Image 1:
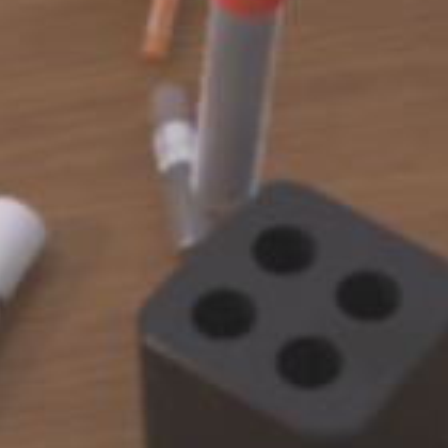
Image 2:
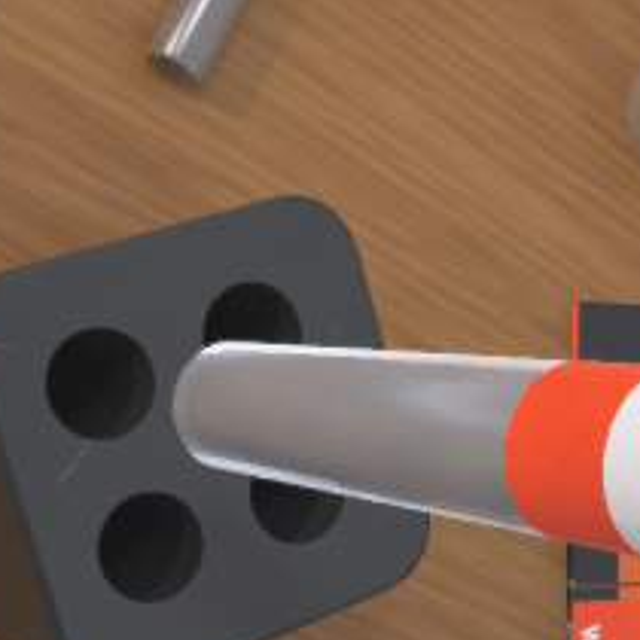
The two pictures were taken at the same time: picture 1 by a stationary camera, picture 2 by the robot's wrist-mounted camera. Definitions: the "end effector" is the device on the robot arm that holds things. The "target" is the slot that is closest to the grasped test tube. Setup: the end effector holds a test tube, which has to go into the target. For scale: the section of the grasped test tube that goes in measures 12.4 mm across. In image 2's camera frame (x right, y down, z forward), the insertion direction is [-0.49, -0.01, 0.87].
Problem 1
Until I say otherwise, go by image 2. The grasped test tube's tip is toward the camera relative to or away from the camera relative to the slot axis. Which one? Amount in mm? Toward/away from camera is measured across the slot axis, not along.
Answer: Toward, 1.6 mm

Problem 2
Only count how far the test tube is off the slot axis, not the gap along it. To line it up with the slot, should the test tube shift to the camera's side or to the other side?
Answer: the other side

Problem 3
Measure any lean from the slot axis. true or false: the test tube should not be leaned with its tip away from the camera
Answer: false

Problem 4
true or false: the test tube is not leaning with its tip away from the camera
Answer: true

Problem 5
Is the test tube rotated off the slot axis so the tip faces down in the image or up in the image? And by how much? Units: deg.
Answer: Up, 4°

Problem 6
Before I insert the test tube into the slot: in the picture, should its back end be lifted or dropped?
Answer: Lifted
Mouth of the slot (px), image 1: (224, 314)
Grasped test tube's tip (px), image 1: (223, 188)
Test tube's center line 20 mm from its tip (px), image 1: (232, 118)
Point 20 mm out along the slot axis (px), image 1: (223, 251)
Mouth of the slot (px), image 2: (101, 383)
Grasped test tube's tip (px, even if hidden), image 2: (226, 405)
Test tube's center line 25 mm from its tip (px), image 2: (363, 423)
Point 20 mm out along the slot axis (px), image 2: (159, 381)
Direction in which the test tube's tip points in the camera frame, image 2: [-0.56, -0.07, 0.83]
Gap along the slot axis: 42.1 mm
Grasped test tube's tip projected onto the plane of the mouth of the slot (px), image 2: (89, 405)
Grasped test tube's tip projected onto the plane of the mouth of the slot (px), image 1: (225, 326)

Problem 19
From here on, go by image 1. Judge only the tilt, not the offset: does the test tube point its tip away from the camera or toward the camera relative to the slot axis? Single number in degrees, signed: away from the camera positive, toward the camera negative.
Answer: +1
